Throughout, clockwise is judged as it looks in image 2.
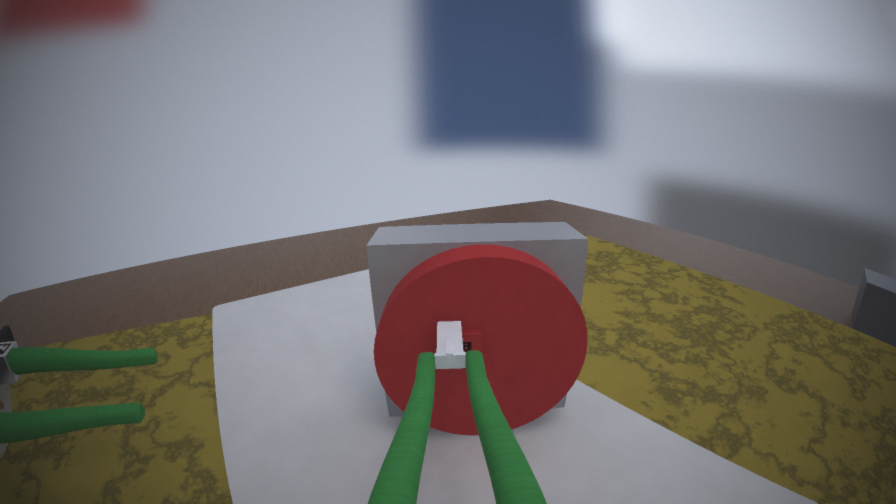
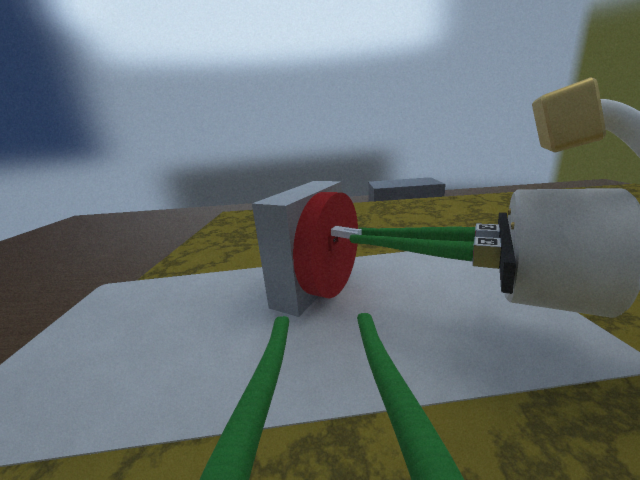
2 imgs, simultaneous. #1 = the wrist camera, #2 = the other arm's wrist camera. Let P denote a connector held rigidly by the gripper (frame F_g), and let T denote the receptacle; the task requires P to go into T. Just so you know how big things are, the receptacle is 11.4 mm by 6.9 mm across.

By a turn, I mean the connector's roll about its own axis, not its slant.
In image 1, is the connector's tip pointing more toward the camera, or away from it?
away
